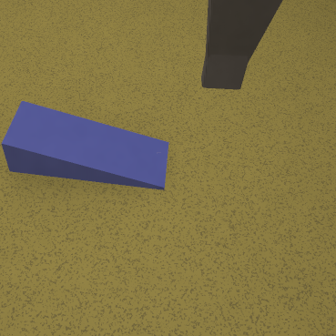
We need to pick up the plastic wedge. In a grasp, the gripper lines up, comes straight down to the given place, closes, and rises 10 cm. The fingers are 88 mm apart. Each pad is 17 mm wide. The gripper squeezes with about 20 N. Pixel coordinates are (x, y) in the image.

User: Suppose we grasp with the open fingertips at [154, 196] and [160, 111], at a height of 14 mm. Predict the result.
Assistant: The fingers miss it, and close on air.
